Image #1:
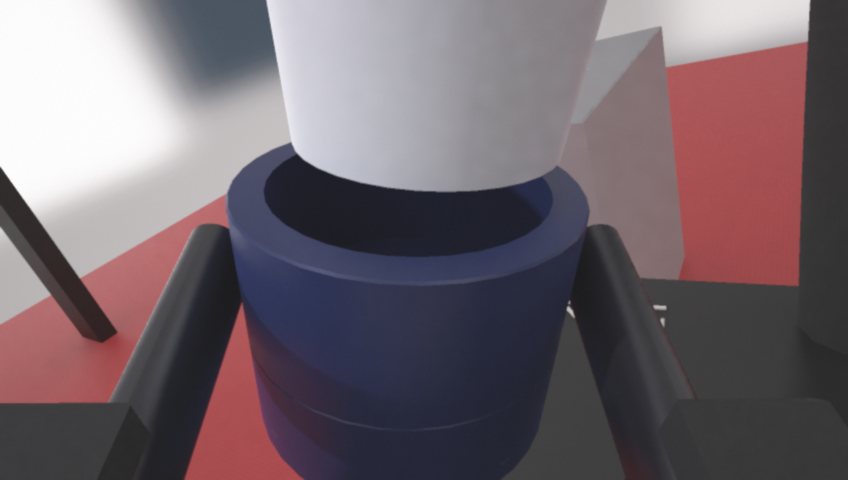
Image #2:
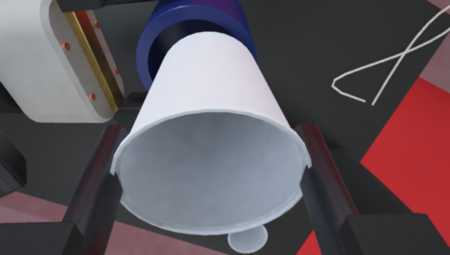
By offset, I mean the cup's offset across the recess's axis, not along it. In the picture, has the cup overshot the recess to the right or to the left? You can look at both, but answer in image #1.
It has overshot to the right.

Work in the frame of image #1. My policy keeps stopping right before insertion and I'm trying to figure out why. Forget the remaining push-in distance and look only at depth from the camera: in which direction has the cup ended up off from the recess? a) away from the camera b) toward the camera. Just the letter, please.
a

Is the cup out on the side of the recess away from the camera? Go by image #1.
Yes
